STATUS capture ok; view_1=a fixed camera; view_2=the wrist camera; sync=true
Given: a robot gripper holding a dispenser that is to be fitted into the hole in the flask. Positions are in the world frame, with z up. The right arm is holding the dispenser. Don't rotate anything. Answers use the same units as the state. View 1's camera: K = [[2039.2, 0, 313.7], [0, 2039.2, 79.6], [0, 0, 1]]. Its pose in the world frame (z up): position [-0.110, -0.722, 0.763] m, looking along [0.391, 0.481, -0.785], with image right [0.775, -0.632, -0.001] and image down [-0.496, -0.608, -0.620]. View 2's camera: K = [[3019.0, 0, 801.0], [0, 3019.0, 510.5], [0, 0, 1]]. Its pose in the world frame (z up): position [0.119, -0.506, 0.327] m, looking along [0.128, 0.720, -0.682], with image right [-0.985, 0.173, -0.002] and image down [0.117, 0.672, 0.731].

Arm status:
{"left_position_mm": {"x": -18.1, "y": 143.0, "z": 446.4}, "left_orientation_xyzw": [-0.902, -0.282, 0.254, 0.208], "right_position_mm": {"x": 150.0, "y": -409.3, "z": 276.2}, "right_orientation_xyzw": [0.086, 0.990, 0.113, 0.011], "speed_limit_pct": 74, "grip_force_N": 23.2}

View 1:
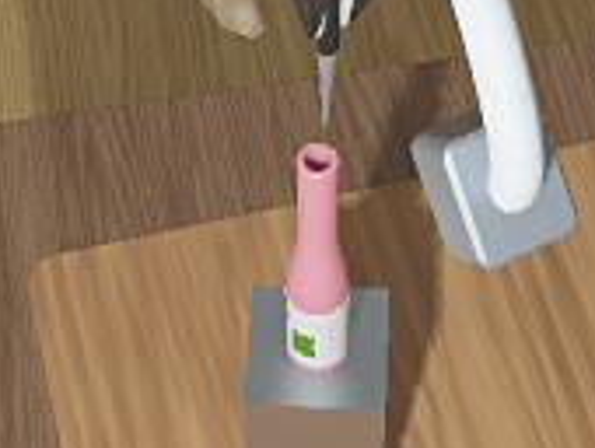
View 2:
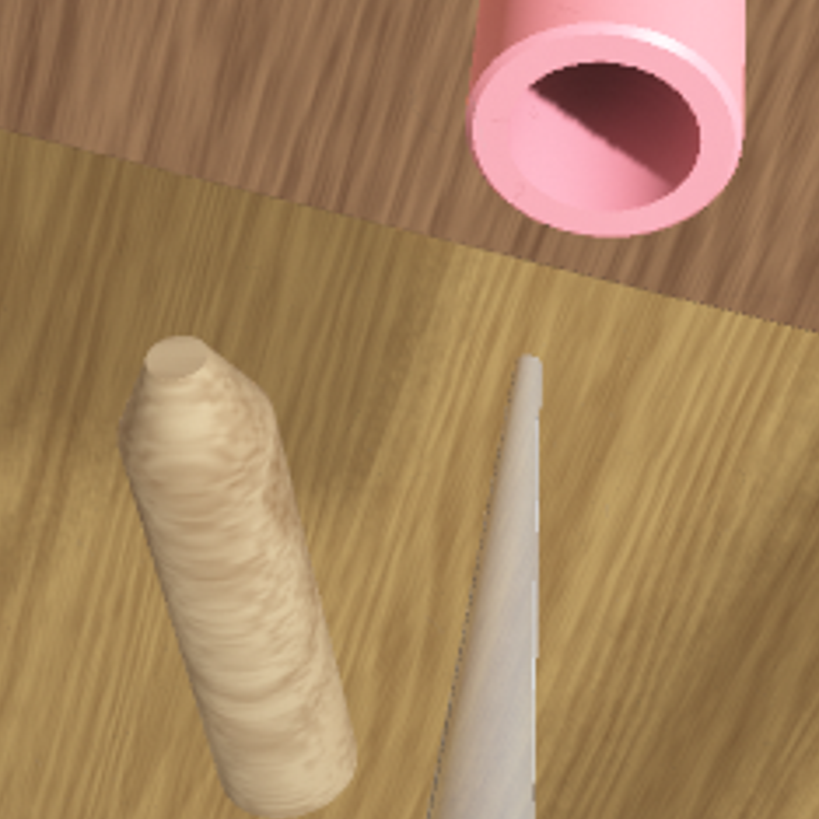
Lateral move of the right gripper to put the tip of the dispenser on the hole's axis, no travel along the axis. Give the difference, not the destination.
{"x": -2.9, "y": 0.4, "z": 0.0}

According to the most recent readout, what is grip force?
23.2 N
